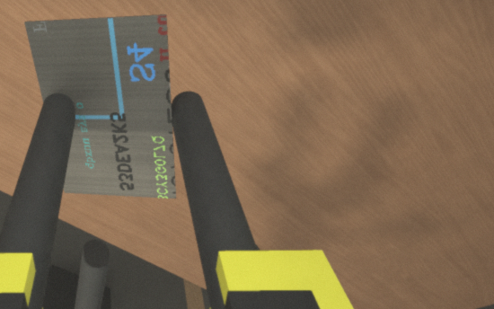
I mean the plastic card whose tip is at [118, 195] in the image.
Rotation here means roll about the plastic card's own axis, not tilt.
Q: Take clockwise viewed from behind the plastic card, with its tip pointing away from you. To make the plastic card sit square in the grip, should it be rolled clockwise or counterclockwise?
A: counterclockwise
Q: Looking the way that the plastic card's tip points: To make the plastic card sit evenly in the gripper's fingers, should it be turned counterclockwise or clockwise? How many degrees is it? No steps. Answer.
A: 11° counterclockwise
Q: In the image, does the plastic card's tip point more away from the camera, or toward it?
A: away
